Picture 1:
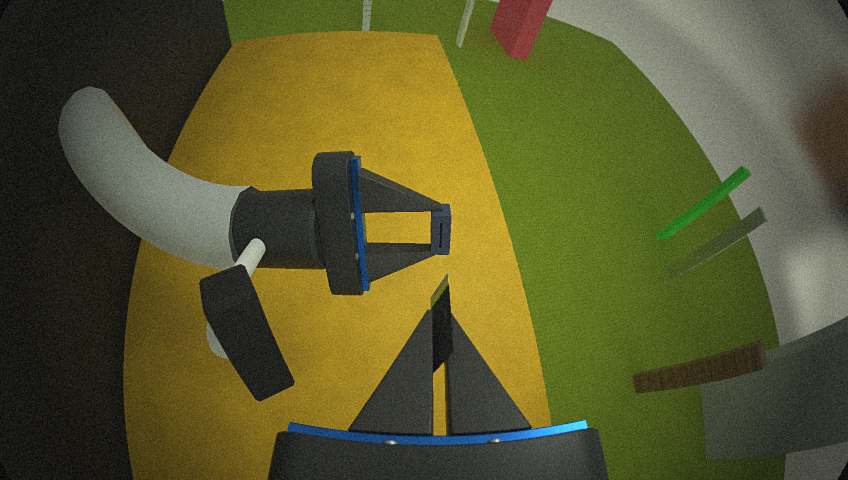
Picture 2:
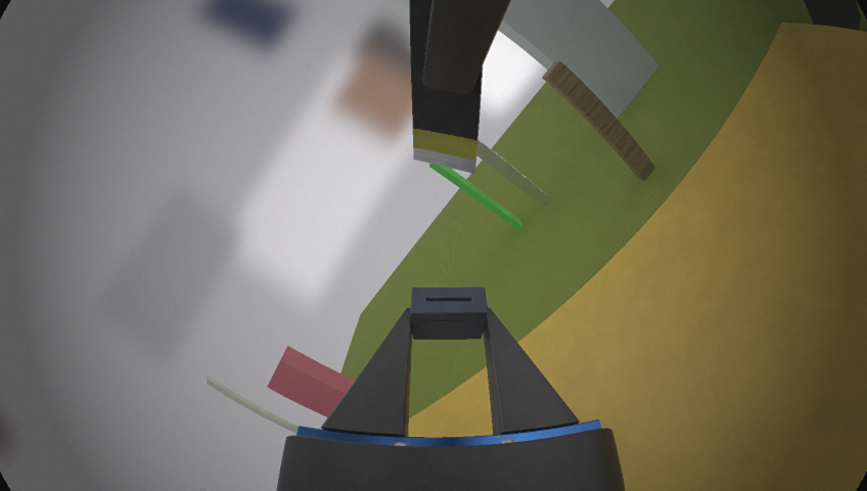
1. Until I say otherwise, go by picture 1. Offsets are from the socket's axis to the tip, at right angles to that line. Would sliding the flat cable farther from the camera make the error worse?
No
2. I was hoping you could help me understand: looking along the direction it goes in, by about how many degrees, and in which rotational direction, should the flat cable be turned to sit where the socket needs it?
26.6° counterclockwise
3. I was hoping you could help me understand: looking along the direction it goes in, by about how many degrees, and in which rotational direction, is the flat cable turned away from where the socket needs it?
26.6° clockwise
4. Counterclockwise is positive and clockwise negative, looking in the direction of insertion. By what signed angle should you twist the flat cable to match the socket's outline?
+26.6°
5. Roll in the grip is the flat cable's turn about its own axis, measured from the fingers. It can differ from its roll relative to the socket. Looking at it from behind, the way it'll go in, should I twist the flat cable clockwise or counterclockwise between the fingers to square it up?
counterclockwise
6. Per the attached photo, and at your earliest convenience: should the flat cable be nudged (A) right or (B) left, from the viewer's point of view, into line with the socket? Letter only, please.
A
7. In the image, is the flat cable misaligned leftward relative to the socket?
Yes
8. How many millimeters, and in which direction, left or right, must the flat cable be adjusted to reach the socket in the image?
2.8 mm, right
